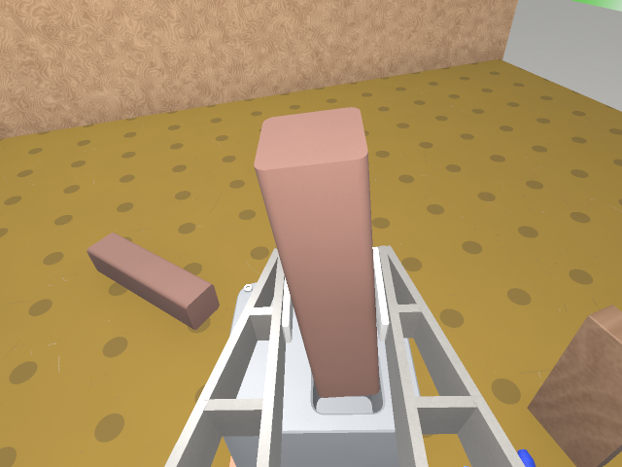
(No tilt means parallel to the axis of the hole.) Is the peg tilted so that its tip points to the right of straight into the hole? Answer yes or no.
yes
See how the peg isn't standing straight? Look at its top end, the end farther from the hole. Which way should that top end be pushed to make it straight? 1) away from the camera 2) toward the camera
1
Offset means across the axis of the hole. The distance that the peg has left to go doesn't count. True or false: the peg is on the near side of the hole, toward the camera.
False
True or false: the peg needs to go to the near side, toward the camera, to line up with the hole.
True
